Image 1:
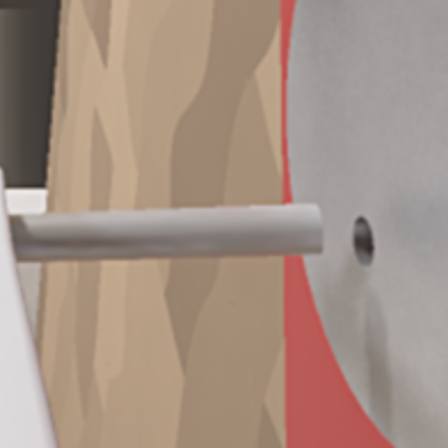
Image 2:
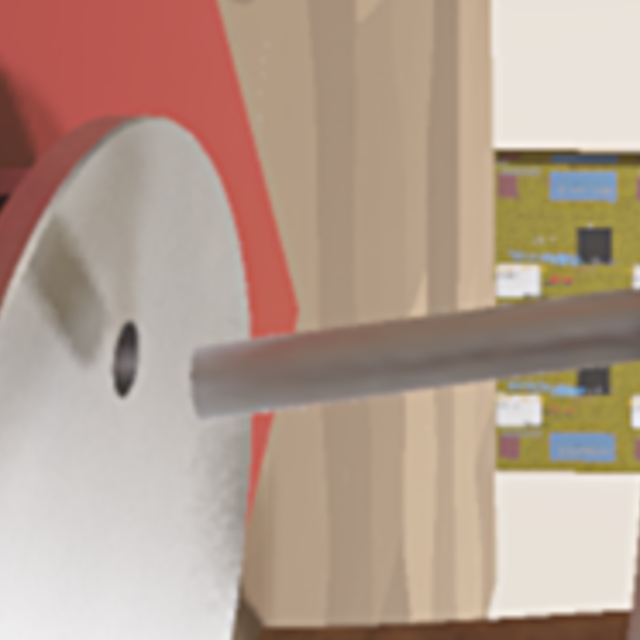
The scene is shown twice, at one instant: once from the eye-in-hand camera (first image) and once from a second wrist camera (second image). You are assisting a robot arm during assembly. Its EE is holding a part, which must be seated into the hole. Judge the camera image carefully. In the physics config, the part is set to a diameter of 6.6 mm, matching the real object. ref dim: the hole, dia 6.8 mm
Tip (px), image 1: (317, 229)
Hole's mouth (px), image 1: (363, 242)
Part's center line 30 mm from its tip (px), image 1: (90, 236)
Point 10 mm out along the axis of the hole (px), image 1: (289, 242)
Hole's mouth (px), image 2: (126, 359)
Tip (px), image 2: (200, 383)
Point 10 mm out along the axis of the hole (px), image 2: (237, 361)
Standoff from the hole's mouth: 6.5 mm
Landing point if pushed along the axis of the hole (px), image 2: (128, 381)
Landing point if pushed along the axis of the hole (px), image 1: (366, 229)

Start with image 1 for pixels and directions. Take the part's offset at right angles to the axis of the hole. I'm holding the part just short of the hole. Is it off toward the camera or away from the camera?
It's off toward the camera.

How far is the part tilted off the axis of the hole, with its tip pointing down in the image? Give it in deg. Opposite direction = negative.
-1

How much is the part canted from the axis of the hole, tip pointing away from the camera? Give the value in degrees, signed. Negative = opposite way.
-9

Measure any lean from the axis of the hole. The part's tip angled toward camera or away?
toward

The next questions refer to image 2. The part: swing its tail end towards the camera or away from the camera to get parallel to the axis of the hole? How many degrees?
Towards, 2°

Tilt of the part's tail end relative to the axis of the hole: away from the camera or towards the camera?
Away
